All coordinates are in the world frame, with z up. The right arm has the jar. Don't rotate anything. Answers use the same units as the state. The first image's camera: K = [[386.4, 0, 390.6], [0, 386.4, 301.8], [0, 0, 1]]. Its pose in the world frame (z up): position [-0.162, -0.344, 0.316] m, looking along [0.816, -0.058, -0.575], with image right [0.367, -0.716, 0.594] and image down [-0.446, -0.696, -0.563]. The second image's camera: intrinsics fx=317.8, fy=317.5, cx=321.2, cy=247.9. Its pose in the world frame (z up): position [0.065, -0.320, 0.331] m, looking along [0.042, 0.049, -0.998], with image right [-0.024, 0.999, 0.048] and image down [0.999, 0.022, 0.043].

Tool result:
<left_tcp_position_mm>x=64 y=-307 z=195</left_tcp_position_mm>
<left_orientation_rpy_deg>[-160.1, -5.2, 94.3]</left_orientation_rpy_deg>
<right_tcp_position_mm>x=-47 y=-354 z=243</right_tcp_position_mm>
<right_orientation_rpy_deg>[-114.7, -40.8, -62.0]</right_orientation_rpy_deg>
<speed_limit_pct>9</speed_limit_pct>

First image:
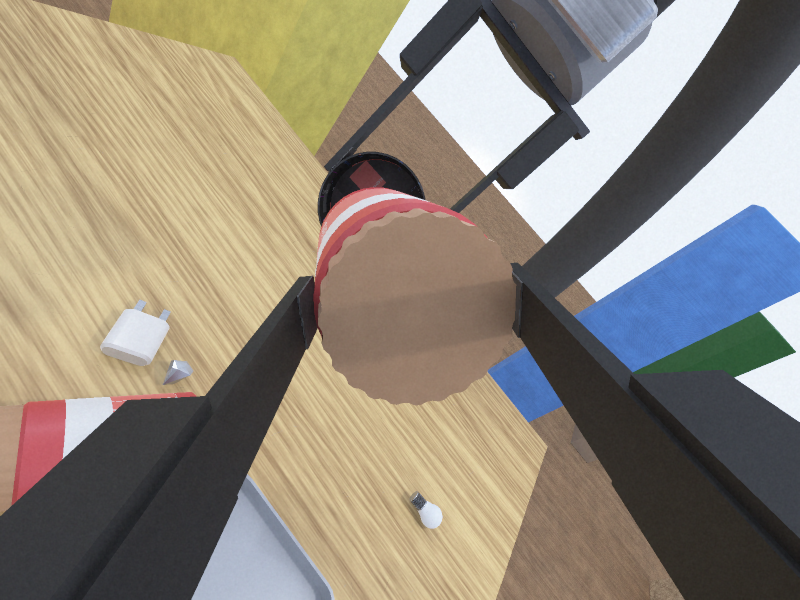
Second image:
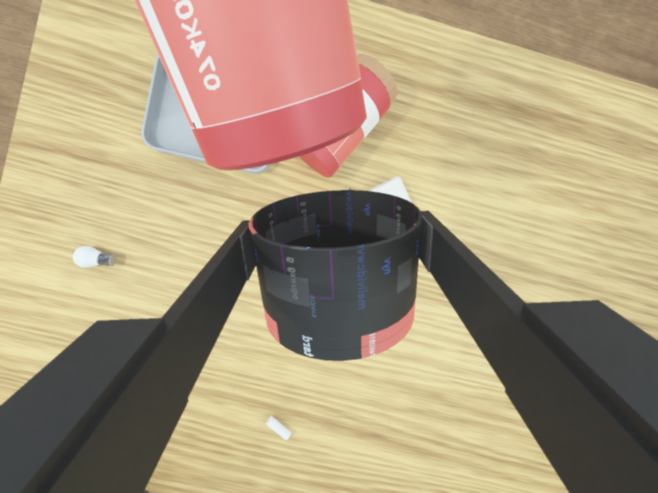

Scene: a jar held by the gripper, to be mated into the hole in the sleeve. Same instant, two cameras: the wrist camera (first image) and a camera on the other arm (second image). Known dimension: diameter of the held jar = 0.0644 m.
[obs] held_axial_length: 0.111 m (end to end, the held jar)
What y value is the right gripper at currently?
-354 mm
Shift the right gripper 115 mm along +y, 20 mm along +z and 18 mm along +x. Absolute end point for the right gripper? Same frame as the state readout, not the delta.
x=-29 y=-239 z=263
